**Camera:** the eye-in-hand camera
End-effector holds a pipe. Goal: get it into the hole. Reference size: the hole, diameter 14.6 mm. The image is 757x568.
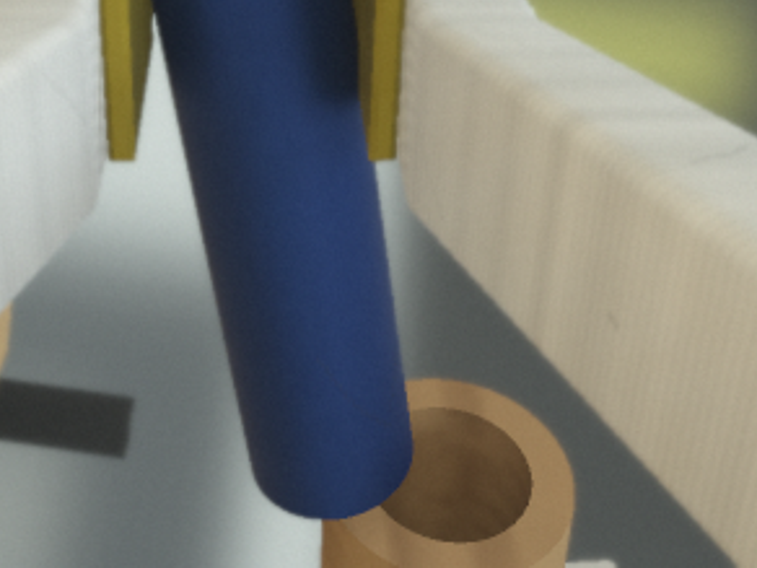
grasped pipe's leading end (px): [331, 450]
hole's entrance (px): [447, 470]
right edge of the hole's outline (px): [532, 480]
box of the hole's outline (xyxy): [364, 407, 531, 542]
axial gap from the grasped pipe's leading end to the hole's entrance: 2.0 mm
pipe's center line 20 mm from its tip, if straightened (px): [338, 266]
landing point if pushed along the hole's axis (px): [330, 467]
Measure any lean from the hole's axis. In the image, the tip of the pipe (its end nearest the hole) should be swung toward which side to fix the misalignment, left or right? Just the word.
left
